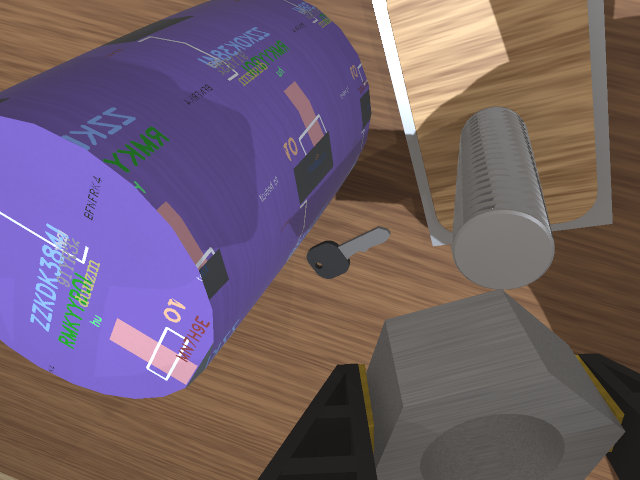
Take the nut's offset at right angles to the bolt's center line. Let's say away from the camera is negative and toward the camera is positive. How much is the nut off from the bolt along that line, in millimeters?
-11.0 mm
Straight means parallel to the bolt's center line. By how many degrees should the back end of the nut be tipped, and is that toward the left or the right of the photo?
17°, toward the left.
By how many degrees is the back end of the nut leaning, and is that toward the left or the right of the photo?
17°, toward the right.
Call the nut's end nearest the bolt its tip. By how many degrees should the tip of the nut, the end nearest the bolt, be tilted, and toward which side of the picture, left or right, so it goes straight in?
17° to the right
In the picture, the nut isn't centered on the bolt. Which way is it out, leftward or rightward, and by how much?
Leftward, 9.3 mm
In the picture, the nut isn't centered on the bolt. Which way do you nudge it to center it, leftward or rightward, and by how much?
Rightward, 9.3 mm
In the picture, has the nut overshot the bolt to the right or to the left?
It has overshot to the left.
